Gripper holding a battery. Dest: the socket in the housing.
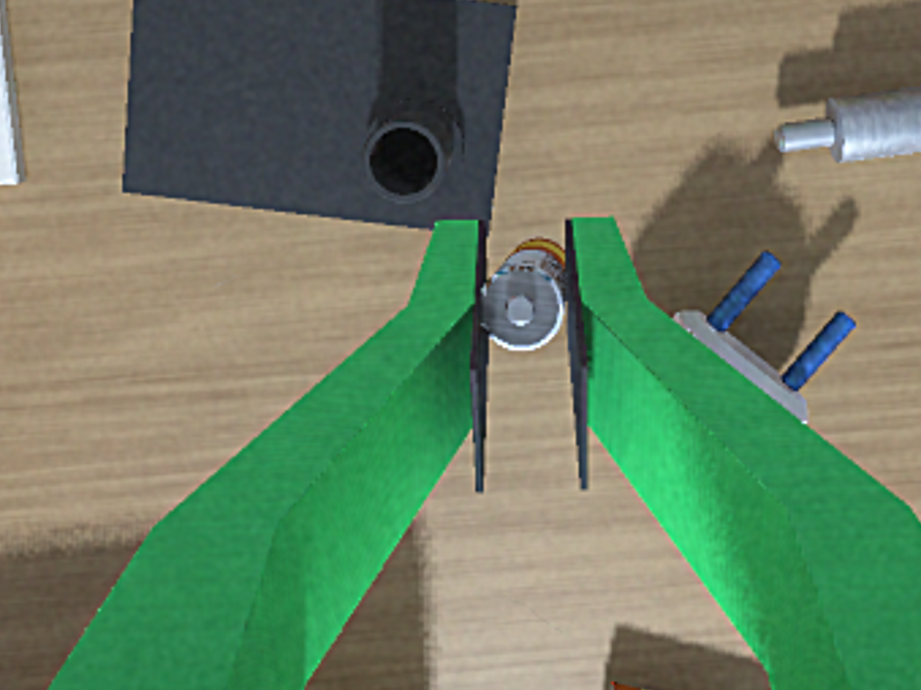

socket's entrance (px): [403, 161]
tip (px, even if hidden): [539, 269]
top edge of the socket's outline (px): [402, 127]
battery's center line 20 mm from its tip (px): [532, 284]
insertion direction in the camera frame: [-0.02, -0.19, 0.98]
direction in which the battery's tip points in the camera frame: [0.05, -0.07, 1.00]
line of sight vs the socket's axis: 9.5°
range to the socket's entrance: 18.5 cm
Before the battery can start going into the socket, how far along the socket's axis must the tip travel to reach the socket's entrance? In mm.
Hard to tell when looking along the axis: about 3 to 22 mm. A look from the side would settle it.
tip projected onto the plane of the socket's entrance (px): [538, 253]
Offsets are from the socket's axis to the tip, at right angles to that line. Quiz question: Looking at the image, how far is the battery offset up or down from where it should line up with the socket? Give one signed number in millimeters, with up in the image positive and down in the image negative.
-16.3 mm
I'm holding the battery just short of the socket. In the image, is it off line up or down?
down
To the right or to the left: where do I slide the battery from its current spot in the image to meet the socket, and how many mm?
To the left, 23.1 mm
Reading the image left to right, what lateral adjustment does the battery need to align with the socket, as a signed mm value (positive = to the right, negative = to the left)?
-23.1 mm
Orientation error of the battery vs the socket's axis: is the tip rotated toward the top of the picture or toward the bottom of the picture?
down
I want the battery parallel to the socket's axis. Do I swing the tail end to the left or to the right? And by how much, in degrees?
4.0° right
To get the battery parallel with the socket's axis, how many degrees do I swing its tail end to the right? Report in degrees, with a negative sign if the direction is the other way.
4.0
